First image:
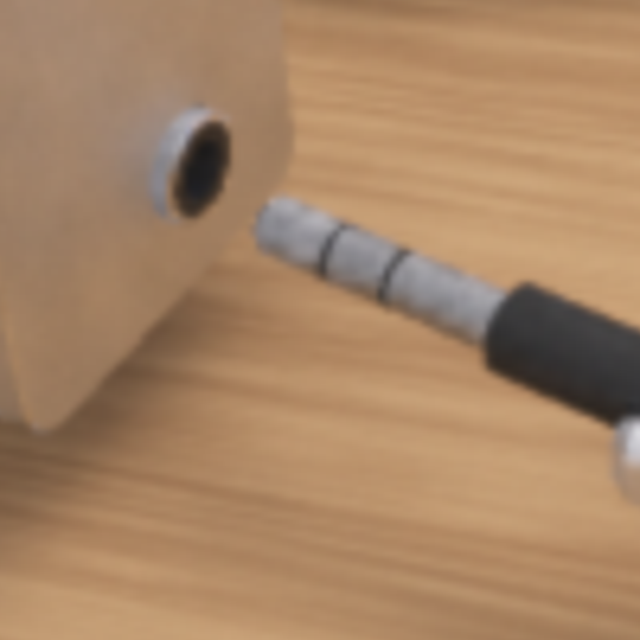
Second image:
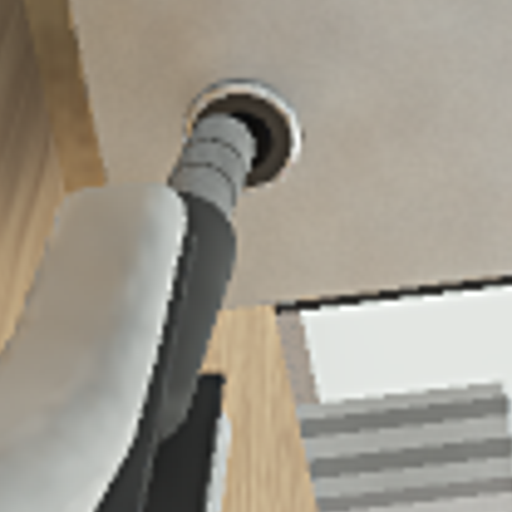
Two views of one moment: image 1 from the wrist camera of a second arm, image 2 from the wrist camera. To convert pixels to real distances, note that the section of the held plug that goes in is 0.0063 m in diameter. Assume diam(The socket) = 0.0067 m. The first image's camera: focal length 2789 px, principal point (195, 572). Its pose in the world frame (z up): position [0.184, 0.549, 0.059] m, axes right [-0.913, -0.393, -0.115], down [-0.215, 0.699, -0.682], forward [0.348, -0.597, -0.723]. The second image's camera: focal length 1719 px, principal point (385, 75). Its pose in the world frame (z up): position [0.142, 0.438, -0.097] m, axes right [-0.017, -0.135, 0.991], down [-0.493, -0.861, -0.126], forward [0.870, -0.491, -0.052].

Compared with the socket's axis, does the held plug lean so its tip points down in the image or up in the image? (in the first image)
Up

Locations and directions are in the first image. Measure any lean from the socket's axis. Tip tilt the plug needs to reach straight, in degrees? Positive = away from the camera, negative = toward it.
-4°

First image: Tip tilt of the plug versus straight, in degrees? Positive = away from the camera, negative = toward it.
+4°

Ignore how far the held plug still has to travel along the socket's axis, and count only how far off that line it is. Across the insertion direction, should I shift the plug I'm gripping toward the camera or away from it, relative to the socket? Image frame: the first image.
I should shift it away from the camera.

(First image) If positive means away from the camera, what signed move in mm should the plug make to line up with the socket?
+2.4 mm

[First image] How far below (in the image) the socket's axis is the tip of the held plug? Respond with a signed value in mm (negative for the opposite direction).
2.9

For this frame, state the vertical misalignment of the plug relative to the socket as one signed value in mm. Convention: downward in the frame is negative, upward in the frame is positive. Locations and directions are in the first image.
-2.9 mm

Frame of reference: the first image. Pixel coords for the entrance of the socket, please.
(202, 170)

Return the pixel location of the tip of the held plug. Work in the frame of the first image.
(267, 221)

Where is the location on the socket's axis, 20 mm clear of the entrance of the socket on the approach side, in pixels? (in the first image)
(367, 224)

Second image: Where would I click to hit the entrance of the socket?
(240, 141)

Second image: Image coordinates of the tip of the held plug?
(222, 144)

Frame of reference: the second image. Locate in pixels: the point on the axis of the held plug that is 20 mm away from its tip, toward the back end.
(194, 208)

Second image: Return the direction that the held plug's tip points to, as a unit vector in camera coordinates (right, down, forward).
[0.03, -0.24, 0.97]

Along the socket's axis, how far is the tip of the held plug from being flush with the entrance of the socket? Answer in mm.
10.4 mm

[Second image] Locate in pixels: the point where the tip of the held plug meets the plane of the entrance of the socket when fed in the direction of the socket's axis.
(232, 107)

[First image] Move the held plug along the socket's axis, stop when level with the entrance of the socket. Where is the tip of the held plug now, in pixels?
(182, 193)
